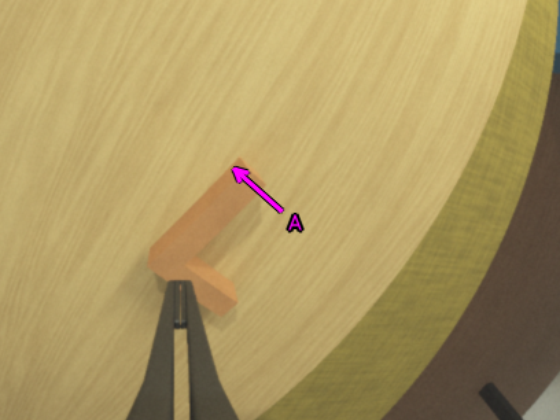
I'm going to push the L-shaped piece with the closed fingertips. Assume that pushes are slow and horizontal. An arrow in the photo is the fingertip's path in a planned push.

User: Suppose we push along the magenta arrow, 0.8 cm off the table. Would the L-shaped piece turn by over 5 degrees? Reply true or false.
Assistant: true
